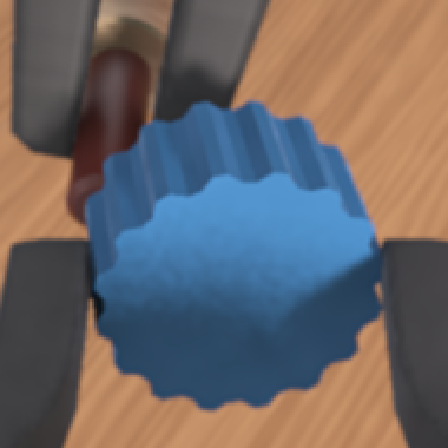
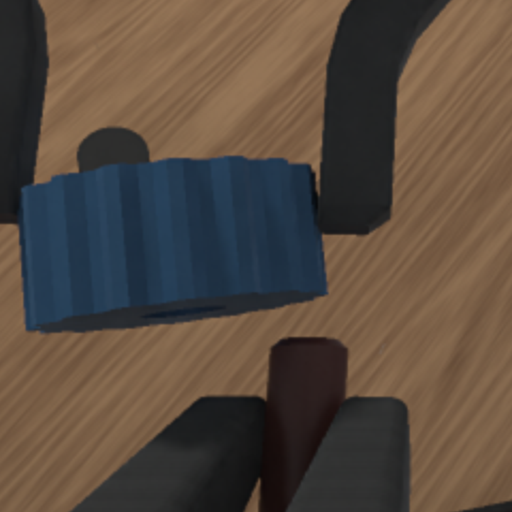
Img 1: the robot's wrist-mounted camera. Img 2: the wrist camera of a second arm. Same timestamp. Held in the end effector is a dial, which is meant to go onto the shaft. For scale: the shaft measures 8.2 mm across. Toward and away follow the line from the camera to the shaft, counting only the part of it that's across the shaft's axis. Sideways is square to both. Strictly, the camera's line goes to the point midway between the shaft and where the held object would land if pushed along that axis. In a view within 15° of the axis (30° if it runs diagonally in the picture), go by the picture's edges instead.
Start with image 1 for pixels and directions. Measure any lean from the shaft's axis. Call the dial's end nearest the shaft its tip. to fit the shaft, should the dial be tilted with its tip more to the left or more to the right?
right
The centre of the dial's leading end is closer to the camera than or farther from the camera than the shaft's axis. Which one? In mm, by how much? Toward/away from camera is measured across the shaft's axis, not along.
closer, 1.8 mm
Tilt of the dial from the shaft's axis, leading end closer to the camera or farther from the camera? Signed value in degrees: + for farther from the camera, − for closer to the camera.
5.5
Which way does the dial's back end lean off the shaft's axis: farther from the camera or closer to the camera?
closer
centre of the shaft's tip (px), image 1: (102, 209)
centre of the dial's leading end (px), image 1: (221, 220)
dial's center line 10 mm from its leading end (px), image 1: (236, 275)
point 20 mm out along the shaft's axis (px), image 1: (87, 338)
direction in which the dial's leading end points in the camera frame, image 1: [-0.16, -0.54, 0.83]
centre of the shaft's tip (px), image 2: (310, 340)
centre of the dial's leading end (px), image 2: (183, 312)
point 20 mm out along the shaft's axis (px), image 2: (321, 162)
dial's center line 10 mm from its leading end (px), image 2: (175, 219)
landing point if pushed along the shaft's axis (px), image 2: (181, 338)
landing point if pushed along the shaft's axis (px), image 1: (221, 204)
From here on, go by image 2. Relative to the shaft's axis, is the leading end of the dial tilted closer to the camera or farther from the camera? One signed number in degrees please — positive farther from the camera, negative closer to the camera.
4.0
